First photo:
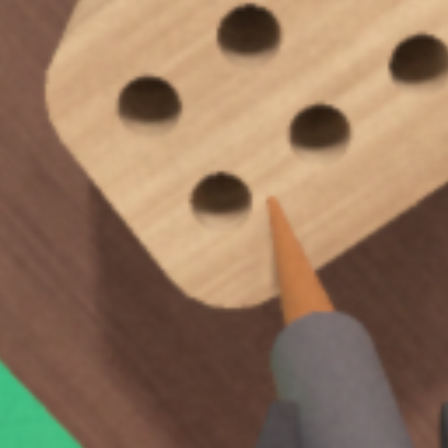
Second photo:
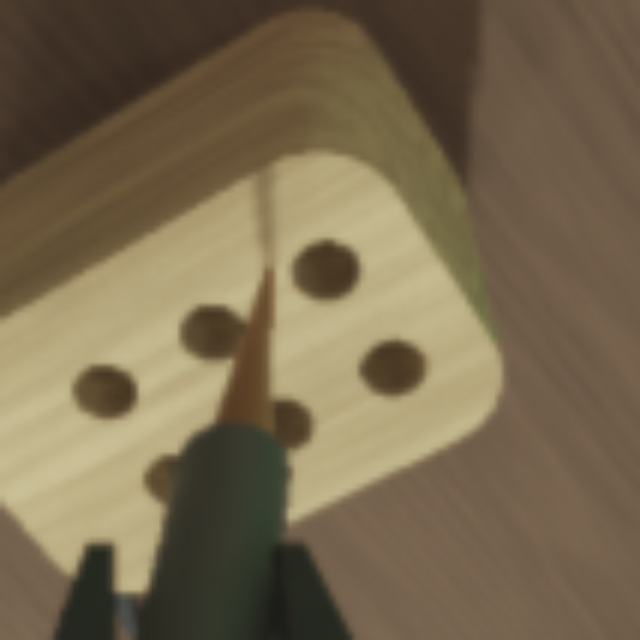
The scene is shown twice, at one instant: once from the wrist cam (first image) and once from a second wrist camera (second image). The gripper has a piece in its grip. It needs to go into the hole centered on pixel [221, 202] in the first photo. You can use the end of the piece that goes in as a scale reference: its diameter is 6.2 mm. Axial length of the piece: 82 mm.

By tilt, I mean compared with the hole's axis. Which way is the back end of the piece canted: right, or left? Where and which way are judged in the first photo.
It's canted right.
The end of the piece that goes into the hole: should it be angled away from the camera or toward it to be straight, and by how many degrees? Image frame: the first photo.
Away from the camera, 4°
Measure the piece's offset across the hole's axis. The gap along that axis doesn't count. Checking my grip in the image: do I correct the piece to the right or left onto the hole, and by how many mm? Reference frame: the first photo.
Left, 6.1 mm
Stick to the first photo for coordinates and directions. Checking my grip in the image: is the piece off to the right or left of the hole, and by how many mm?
Right, 6.1 mm
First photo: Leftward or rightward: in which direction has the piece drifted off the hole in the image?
Rightward
